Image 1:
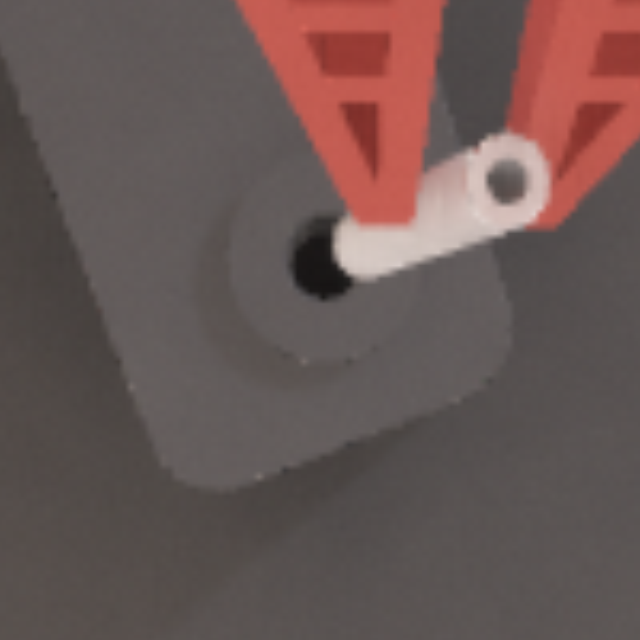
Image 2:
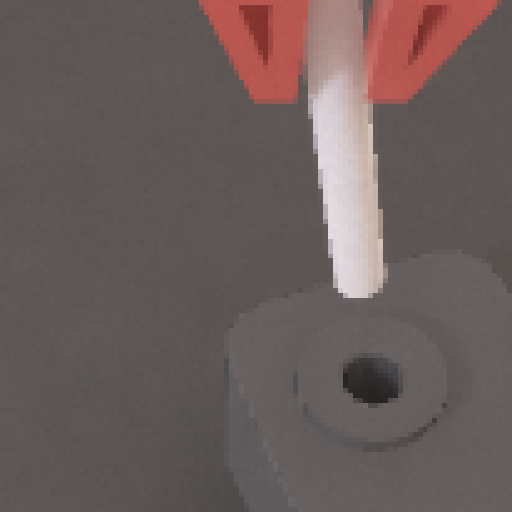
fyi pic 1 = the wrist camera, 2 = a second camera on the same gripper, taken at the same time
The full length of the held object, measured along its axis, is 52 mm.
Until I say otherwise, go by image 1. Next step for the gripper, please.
Swing the held object's top 10° to the left, pivoting on its bottom. Move the held object 4.1 mm to the left. Then slide it straight in.
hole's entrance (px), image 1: (325, 258)
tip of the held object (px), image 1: (365, 244)
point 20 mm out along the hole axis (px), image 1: (325, 244)
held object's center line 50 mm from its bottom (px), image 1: (500, 184)
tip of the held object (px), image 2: (359, 278)
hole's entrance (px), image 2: (372, 376)
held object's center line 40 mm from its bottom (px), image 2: (330, 22)
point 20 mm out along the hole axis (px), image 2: (390, 284)
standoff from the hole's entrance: 21.1 mm
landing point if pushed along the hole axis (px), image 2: (344, 376)
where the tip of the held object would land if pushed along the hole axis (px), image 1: (361, 259)
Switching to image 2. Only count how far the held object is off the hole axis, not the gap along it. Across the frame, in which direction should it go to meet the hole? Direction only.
right
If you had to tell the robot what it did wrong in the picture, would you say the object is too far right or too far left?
I'd say it's too far left.
